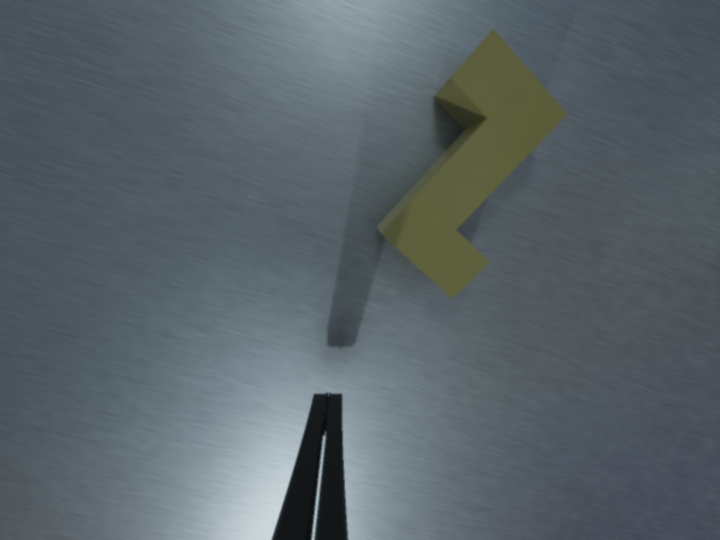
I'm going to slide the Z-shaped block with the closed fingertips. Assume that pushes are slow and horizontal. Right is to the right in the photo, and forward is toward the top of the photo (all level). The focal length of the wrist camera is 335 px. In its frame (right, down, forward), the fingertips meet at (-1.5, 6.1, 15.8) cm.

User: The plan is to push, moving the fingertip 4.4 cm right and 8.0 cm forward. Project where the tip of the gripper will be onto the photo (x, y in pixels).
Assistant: (430, 229)

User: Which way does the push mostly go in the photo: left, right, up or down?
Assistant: up

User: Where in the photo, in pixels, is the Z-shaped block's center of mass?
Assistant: (460, 177)

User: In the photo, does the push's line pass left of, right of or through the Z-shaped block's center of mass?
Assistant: Through it

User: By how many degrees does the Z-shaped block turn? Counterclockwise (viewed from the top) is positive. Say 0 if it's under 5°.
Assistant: 0
